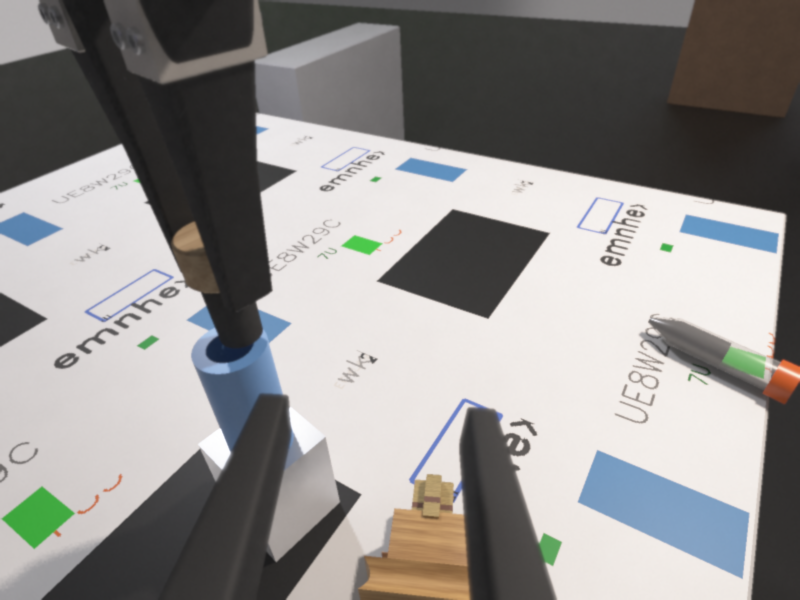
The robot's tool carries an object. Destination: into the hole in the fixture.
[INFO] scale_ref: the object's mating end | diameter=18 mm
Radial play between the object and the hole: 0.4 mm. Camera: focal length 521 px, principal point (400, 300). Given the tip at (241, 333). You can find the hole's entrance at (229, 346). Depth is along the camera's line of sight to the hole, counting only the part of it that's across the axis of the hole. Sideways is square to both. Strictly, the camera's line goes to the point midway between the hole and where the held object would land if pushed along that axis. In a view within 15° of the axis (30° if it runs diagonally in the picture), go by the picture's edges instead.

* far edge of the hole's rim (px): (225, 332)
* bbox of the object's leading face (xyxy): [219, 319, 263, 348]
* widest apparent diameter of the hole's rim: 50 px
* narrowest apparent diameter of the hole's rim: 30 px
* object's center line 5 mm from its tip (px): (238, 324)
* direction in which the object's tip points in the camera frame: [0.05, 0.78, 0.62]
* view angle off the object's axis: 51.3 degrees
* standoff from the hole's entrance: 4 mm
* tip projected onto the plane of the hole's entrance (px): (244, 341)
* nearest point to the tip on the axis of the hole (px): (227, 338)
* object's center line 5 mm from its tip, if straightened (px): (238, 324)

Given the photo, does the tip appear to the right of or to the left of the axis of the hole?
right

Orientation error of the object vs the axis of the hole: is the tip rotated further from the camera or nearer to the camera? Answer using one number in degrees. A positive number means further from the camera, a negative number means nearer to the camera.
-0.3
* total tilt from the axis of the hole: 0.5 degrees
